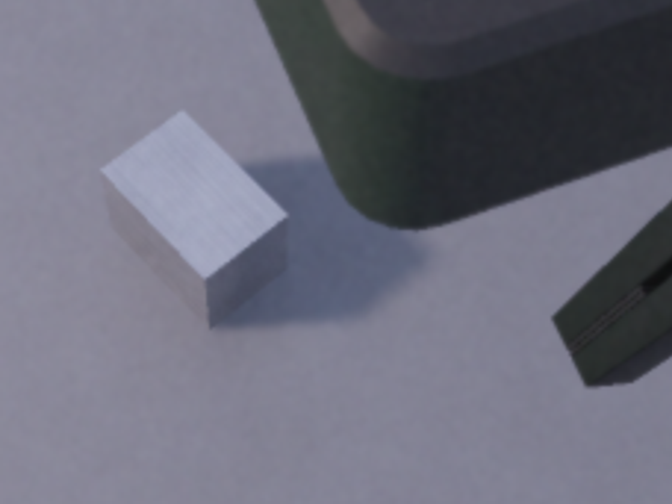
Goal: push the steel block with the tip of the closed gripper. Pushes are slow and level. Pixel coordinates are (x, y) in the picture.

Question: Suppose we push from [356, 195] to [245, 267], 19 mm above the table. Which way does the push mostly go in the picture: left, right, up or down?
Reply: left

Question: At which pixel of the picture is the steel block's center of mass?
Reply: [195, 220]

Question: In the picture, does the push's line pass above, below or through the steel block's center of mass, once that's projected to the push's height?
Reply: Below it

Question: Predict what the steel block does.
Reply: It slides, and turns clockwise by about 30° (seen from above).
